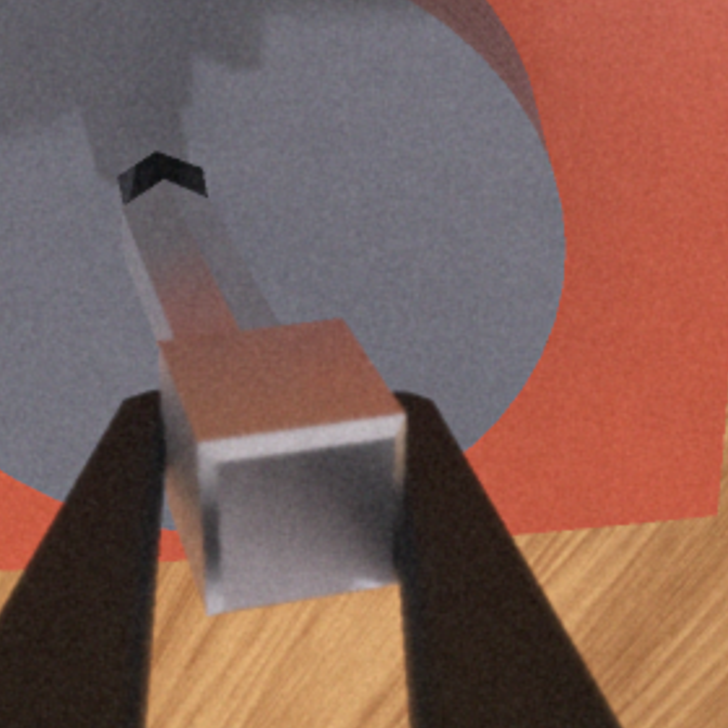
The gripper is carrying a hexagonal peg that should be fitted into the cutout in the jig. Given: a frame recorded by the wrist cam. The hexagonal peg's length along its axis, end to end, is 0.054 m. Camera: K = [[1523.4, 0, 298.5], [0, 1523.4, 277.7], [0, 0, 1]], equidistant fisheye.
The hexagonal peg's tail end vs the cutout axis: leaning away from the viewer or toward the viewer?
toward
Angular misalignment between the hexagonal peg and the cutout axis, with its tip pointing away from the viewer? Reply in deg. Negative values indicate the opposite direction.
13
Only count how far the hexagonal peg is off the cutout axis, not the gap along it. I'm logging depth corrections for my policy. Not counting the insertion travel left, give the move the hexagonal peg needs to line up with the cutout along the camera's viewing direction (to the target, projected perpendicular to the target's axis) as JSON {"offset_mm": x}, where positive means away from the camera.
{"offset_mm": 2.2}
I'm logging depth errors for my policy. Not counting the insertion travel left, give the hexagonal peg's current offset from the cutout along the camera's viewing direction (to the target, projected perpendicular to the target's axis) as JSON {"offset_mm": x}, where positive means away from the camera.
{"offset_mm": -2.2}
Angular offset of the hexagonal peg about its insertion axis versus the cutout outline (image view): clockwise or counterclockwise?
clockwise
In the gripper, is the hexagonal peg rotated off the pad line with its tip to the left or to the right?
left
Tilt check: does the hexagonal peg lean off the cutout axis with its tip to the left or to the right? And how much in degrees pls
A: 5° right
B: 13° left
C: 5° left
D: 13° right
B
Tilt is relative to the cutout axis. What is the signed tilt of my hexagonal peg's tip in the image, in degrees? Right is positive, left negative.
-13°
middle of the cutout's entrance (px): [163, 193]
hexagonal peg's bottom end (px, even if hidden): [165, 224]
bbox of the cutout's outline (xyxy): [118, 152, 209, 232]
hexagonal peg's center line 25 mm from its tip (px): [217, 335]
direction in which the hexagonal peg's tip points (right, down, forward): [-0.25, -0.40, 0.88]
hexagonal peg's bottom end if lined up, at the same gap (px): [156, 242]
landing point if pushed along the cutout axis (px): [172, 175]
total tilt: 19°
